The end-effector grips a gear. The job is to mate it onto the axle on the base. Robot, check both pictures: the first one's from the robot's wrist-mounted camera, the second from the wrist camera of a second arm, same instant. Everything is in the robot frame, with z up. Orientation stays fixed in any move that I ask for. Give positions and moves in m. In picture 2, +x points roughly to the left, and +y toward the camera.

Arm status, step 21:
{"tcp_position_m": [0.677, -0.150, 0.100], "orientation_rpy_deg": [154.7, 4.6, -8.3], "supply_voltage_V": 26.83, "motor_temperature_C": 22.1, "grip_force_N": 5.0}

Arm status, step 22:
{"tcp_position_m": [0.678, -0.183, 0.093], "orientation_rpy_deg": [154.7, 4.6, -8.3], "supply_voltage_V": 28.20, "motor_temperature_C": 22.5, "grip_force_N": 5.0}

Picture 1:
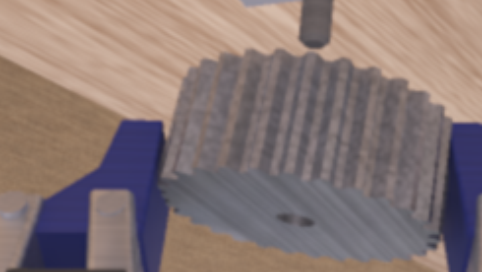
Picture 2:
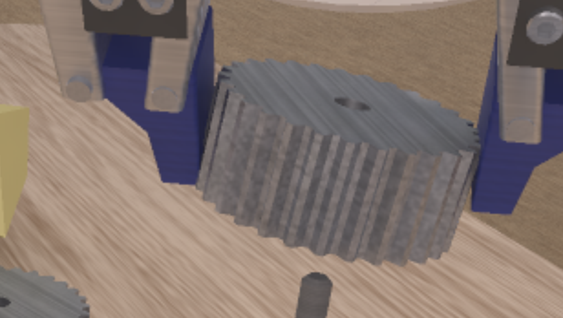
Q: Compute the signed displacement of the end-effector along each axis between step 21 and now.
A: [0.001, -0.033, -0.007]
